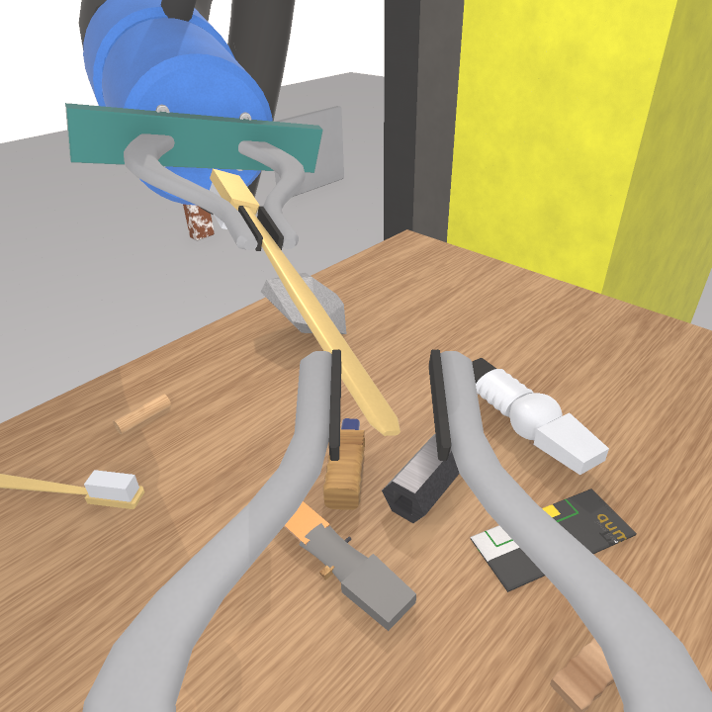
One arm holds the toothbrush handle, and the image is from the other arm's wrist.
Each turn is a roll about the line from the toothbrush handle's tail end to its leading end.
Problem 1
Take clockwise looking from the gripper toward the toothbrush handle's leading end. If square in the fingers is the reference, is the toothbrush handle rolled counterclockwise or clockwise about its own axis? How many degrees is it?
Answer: Counterclockwise, 13°
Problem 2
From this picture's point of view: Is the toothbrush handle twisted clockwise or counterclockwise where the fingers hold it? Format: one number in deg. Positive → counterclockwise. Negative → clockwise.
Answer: -13
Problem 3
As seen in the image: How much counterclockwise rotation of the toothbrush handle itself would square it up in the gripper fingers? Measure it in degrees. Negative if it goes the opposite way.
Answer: 13
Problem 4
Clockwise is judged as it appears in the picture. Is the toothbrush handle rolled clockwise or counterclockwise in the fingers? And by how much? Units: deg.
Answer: Clockwise, 13°
